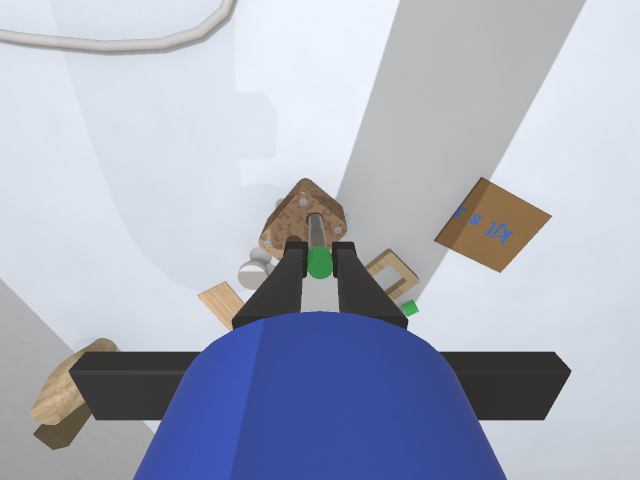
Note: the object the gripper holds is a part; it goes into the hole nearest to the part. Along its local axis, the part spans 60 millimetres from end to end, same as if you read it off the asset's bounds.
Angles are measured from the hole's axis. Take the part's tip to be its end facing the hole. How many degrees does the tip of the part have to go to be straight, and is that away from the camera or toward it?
5°, toward the camera
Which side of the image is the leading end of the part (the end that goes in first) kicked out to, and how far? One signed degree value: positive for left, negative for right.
3°
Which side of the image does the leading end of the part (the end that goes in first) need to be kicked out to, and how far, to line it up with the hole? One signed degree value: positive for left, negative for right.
-3°
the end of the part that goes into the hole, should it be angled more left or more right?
right
